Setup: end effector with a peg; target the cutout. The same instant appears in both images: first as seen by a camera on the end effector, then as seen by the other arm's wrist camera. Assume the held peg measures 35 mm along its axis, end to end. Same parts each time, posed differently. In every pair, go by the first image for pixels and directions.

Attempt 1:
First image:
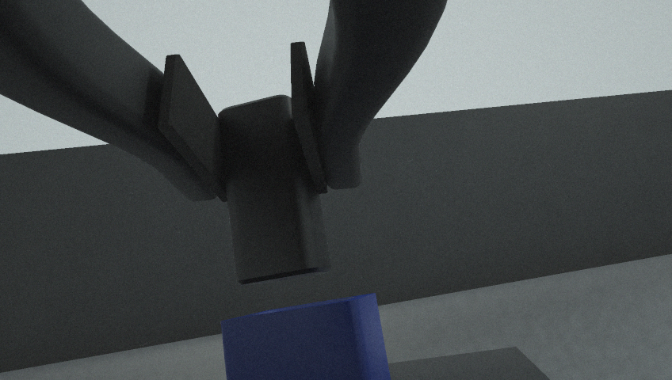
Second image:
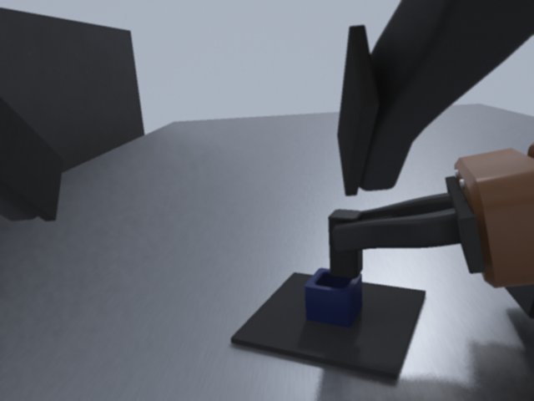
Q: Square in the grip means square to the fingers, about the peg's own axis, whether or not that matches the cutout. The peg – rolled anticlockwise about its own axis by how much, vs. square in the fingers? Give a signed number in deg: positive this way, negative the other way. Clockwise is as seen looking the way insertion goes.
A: -7.7
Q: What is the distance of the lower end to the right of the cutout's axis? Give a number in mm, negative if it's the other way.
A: -3
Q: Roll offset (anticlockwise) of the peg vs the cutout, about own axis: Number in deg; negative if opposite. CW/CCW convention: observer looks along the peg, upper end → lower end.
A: 1.4
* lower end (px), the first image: [286, 278]
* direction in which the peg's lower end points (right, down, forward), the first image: [0.16, 0.96, -0.22]

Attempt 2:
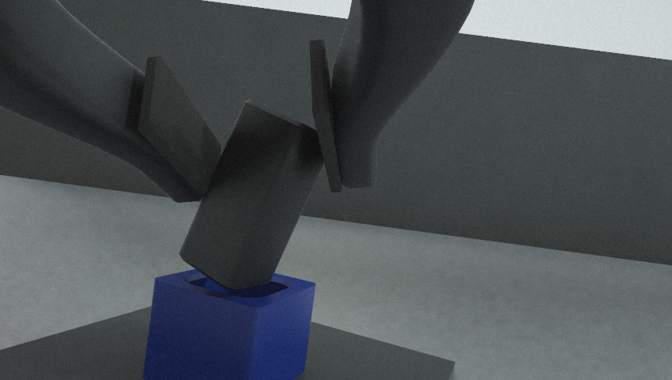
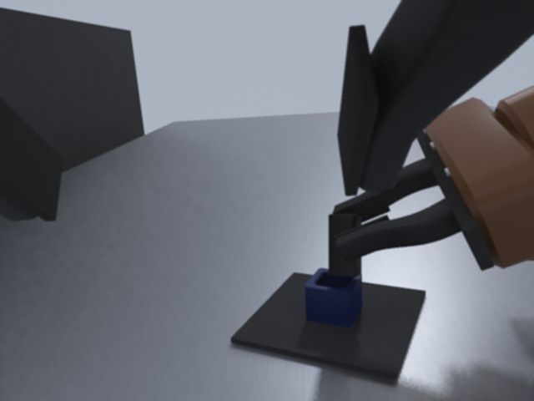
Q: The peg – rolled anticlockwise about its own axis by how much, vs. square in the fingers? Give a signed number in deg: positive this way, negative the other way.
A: -22.1
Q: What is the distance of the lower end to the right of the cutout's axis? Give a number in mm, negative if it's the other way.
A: -4
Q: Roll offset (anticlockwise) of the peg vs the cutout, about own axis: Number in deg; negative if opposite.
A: -1.3
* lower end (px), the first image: [224, 270]
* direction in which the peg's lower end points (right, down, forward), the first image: [-0.42, 0.91, 0.08]

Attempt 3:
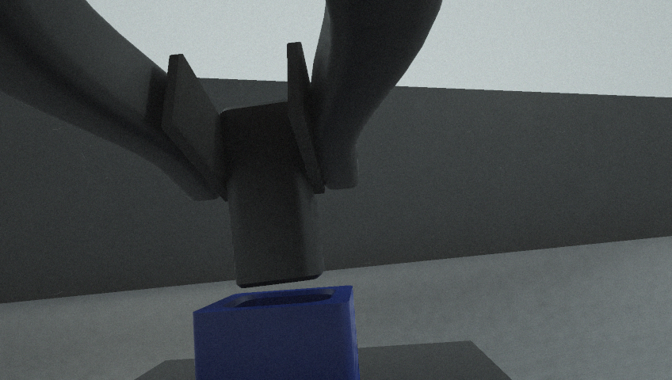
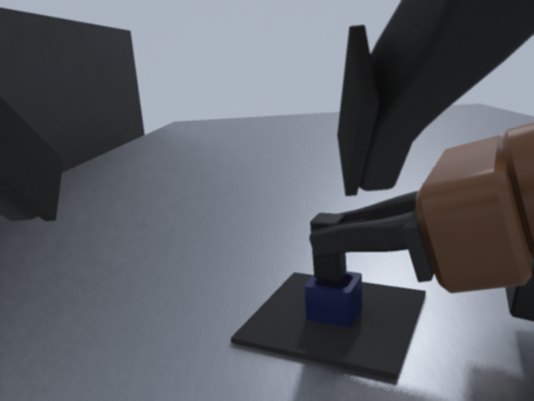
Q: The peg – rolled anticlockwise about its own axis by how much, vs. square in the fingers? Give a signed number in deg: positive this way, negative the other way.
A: 0.0
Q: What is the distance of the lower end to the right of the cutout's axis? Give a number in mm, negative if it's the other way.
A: 0
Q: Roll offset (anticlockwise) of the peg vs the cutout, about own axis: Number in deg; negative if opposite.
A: 0.0
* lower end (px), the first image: [283, 280]
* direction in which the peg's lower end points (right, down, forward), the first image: [0.13, 0.98, -0.12]

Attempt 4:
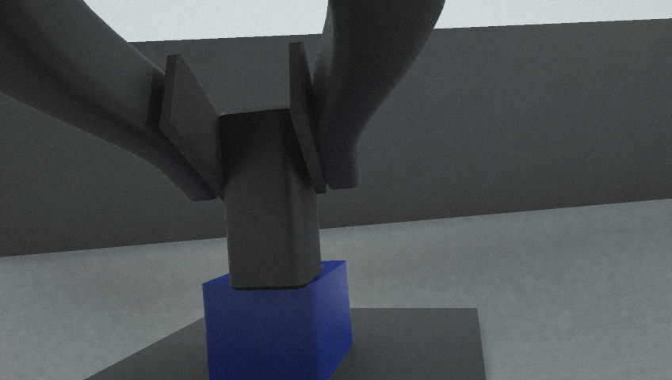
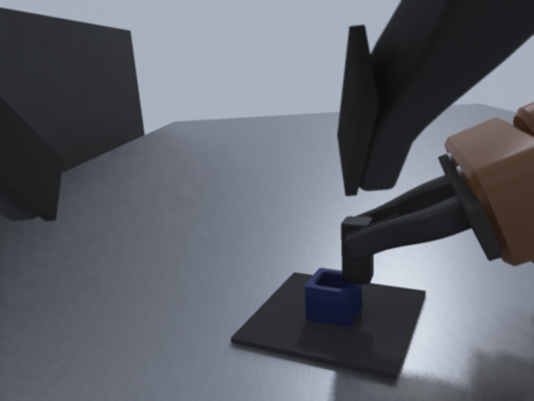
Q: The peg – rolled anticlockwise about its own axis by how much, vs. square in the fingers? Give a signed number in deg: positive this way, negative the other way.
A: -8.8
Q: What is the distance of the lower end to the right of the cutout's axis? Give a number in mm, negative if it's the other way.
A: 0
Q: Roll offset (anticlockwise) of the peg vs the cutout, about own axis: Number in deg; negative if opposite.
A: 4.3
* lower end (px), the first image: [278, 281]
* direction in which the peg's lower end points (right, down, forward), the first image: [0.07, 1.00, 0.00]

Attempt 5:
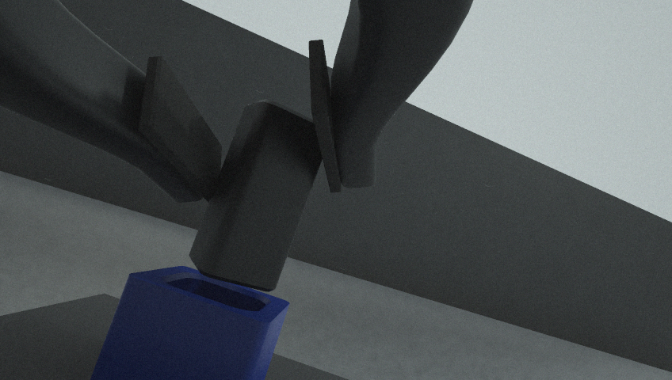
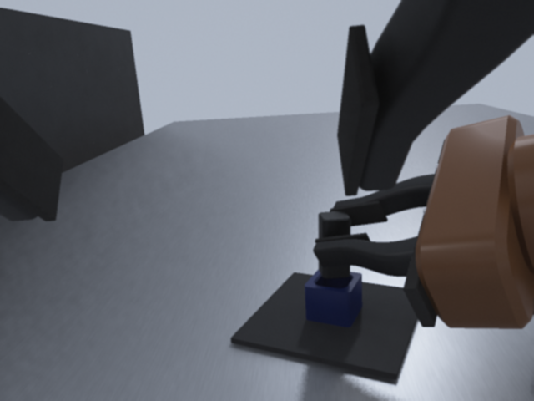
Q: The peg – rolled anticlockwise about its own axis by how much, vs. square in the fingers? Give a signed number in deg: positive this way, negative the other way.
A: 32.2
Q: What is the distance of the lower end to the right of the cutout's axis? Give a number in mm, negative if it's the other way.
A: 1
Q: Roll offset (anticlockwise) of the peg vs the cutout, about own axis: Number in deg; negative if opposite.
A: 31.4
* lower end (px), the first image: [230, 274]
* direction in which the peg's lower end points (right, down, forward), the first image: [-0.34, 0.94, -0.07]
